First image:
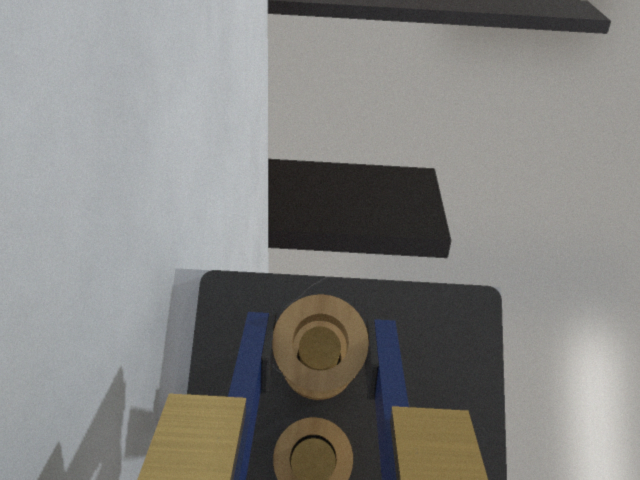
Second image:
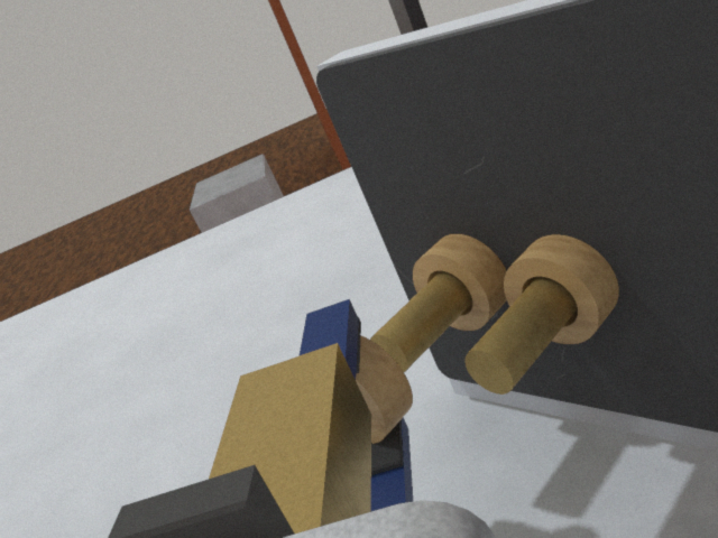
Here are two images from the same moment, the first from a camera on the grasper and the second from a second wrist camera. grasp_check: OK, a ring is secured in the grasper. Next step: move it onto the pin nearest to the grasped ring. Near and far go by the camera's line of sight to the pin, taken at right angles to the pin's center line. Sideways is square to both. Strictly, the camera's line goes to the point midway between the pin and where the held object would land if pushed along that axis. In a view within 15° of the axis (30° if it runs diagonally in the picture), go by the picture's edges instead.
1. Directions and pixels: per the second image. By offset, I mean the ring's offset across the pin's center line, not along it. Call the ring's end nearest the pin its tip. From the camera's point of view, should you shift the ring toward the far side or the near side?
The far side
